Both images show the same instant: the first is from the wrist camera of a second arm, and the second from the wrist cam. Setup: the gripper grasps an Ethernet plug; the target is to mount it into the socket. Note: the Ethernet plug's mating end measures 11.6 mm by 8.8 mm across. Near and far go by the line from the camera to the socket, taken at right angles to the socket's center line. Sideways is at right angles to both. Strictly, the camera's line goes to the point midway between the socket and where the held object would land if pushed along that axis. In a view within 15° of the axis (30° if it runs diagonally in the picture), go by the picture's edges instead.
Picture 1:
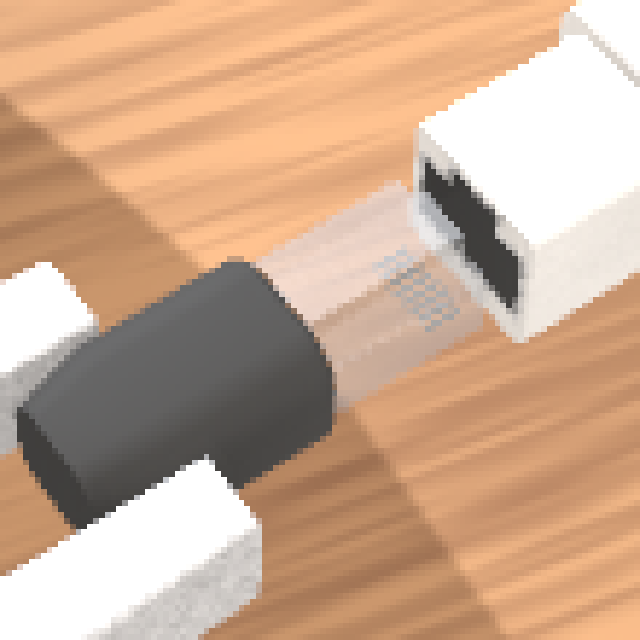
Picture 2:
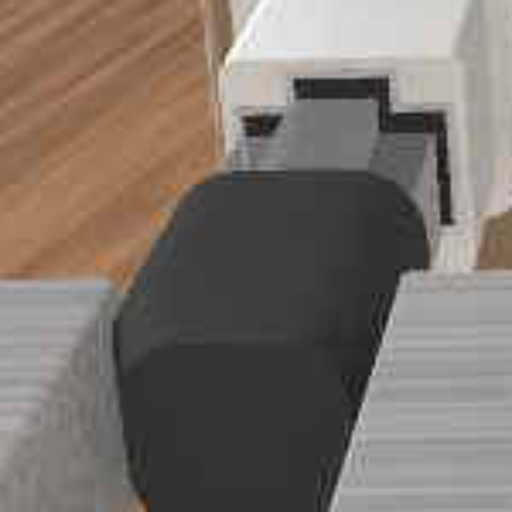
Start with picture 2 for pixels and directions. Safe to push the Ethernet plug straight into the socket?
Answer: Yes. It's lined up and straight, so slide it straight in.
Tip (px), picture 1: [441, 251]
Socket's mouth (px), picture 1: [469, 235]
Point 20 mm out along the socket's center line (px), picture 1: [263, 358]
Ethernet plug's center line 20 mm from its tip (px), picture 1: [232, 375]
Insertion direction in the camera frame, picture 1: [0.81, -0.47, 0.36]
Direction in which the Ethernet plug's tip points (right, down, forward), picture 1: [0.81, -0.47, 0.35]
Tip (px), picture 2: [342, 185]
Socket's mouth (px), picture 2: [349, 170]
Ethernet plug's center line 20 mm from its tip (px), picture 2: [290, 311]
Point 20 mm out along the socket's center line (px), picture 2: [301, 291]
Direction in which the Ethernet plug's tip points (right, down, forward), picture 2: [0.00, -0.42, 0.91]
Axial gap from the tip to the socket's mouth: 2.8 mm
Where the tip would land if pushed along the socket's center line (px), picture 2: [348, 170]
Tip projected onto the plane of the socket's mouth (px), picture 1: [469, 235]

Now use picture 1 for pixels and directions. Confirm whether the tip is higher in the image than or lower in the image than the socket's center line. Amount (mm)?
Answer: 0.0 mm
